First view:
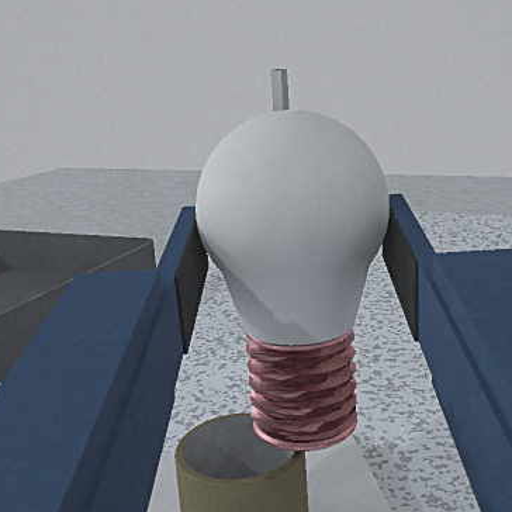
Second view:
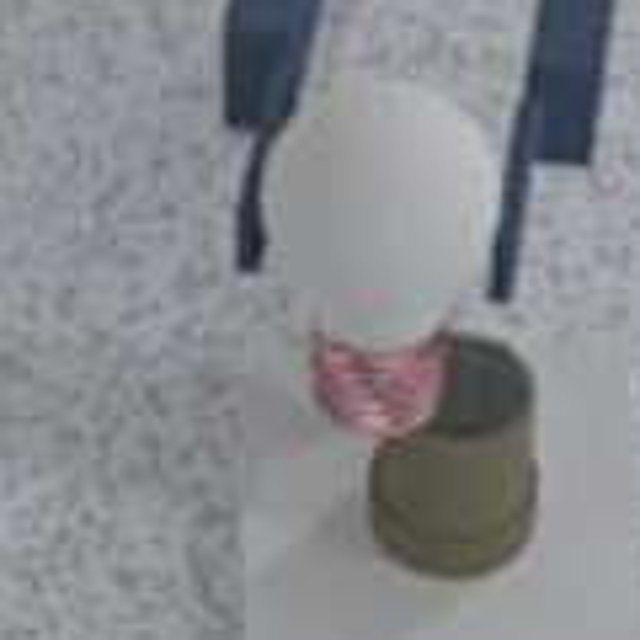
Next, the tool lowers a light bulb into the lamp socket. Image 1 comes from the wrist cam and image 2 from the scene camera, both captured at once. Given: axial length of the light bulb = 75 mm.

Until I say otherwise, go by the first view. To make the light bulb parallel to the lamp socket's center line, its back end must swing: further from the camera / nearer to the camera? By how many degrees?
nearer, 1 deg
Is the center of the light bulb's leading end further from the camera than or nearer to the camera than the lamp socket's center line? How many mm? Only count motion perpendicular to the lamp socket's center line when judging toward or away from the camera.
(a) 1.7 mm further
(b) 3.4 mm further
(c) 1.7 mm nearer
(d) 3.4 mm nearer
b
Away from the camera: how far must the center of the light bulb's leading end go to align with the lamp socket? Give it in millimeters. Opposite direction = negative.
-3.4
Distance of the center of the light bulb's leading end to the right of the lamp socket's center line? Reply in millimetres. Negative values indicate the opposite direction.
15.9
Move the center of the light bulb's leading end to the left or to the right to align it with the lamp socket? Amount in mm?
left, 15.9 mm
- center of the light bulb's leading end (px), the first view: (305, 424)
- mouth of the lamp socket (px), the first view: (239, 445)
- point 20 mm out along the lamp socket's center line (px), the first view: (233, 366)
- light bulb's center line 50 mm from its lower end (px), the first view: (293, 223)
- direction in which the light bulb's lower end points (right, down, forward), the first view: [0.06, 0.98, 0.19]
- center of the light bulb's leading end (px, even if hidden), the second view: (376, 388)
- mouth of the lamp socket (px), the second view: (458, 388)
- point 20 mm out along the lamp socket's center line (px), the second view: (462, 318)
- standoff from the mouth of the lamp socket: 1.8 mm
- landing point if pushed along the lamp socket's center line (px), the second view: (376, 394)
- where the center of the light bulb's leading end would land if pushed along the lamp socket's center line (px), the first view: (305, 431)
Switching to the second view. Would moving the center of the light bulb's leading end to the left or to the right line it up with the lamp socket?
right
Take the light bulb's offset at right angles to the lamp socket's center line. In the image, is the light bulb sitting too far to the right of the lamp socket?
No
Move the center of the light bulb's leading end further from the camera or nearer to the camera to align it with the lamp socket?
further
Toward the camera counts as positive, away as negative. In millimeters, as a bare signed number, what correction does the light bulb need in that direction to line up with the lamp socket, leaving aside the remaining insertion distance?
-2.7
